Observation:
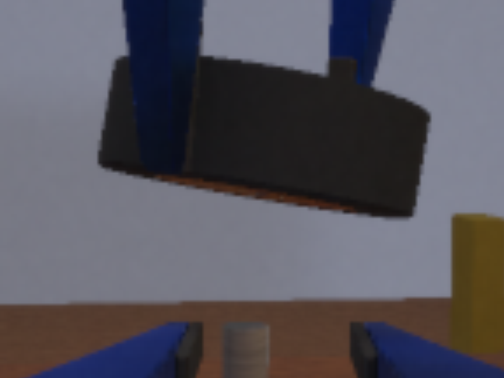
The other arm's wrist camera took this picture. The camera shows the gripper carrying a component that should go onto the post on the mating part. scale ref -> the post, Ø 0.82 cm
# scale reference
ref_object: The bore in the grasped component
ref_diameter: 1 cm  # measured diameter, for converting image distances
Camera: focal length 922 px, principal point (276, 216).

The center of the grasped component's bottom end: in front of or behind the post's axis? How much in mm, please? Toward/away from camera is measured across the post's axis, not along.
Unclear from this view: probably between 5.0 mm in front and 8.0 mm behind. A closer look or another angle would help.
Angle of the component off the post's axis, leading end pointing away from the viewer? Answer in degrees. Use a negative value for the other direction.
-5
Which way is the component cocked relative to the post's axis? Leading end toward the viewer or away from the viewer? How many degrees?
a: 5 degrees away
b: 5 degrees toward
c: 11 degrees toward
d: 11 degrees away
b
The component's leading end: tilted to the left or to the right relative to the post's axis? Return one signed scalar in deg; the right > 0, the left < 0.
-9
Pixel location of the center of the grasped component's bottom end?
(255, 193)
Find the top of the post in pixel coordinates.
(245, 325)
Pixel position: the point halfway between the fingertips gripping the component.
(264, 170)
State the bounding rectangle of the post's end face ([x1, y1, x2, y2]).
[221, 321, 268, 330]
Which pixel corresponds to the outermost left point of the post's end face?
(221, 325)
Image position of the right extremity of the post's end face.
(268, 325)
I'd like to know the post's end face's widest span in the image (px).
47
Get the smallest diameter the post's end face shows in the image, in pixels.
9
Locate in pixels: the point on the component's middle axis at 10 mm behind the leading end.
(264, 137)
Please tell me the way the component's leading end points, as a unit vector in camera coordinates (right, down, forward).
[-0.17, 0.99, -0.02]
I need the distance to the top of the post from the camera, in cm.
16.2 cm
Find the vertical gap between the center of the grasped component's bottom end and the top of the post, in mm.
22.8
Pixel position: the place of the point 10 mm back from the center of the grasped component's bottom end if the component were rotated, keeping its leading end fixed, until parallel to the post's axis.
(255, 136)
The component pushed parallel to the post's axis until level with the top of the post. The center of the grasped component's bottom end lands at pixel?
(255, 321)
